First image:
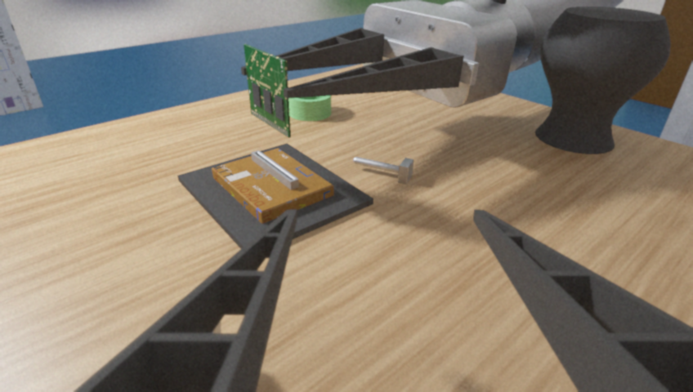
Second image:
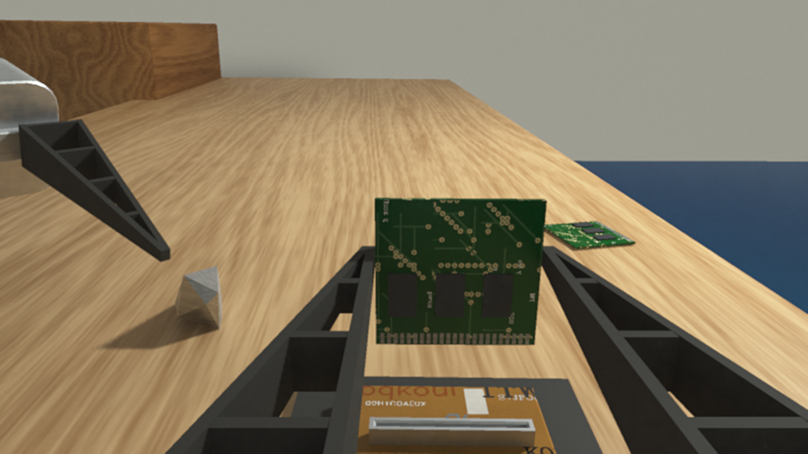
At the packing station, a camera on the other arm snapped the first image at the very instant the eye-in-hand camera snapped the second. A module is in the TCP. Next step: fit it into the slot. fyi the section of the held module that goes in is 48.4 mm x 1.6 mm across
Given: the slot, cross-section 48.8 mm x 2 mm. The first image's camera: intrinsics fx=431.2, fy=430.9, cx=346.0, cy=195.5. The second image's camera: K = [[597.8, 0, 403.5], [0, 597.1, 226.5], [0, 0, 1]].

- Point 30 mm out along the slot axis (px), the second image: [455, 341]
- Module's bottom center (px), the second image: [455, 343]
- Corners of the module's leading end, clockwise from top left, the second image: [377, 342], [531, 343], [533, 345], [377, 344]
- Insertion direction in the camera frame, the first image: [-0.01, 0.85, 0.53]
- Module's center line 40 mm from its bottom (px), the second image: [459, 219]
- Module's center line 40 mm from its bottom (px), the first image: [264, 62]

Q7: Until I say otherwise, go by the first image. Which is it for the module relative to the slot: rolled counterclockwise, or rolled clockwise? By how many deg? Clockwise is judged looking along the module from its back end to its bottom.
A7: 0 deg
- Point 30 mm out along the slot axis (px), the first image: [269, 123]
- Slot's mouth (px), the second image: [451, 423]
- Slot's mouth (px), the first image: [273, 165]
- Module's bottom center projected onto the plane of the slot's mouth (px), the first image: [273, 165]

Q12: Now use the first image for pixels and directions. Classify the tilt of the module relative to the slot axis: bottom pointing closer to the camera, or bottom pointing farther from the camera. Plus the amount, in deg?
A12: 0 deg
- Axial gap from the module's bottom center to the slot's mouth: 28.9 mm
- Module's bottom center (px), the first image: [269, 125]

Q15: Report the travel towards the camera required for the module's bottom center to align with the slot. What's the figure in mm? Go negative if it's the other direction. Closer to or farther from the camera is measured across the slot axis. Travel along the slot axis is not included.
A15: -0.1

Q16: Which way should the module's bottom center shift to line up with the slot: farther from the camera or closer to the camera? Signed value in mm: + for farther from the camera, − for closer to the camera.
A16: 0.1
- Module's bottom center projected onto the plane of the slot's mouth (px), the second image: [451, 423]
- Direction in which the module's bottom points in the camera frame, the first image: [-0.02, 0.85, 0.53]
